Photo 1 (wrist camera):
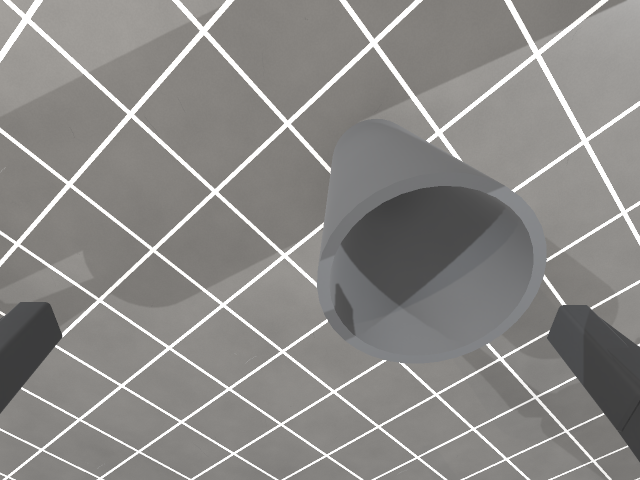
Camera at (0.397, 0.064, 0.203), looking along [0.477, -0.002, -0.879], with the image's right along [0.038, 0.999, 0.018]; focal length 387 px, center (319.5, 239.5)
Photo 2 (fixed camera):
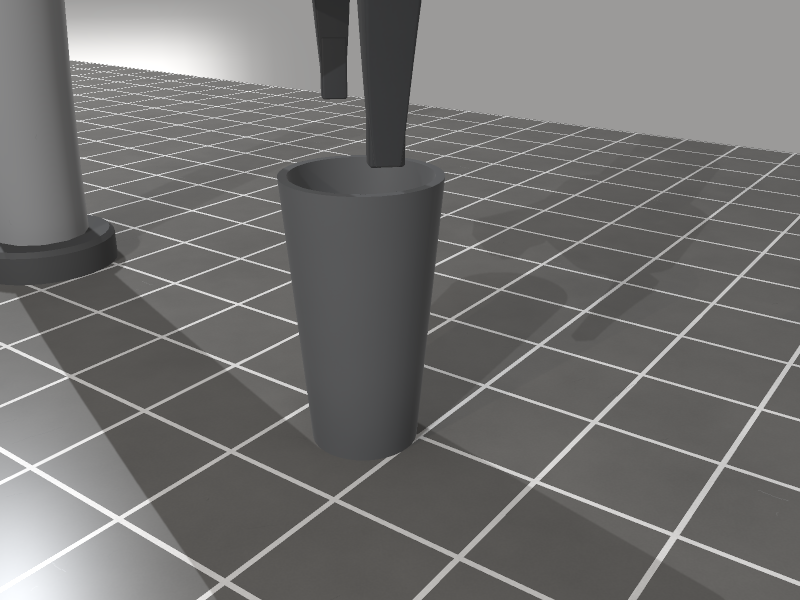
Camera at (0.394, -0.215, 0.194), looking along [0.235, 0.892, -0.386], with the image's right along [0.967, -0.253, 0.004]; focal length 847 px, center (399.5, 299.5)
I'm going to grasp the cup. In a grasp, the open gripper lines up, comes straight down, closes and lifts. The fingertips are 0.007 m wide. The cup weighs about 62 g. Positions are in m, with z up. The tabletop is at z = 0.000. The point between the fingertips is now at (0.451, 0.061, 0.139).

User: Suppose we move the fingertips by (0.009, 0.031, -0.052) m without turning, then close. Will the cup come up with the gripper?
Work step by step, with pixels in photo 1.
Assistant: Open fingertips: (247, 234) and (553, 237)
Their height above the table: 0.087 m
Way in: clear.
The fingers overlap it by 0.026 m from their tips.
Width at the pads: 0.061 m
Once gripped, the pads press on it about 5° from head-on.
Weight: about 62 g
Center of mass: (392, 201), 0.002 m horizontally from the middle of where it's gripped
The pads can hold that.
Answer: Yes.

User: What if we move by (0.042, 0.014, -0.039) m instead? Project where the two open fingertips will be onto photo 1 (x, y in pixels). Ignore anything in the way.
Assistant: (205, 337) and (503, 338)

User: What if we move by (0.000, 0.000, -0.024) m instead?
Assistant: (110, 260) and (503, 263)
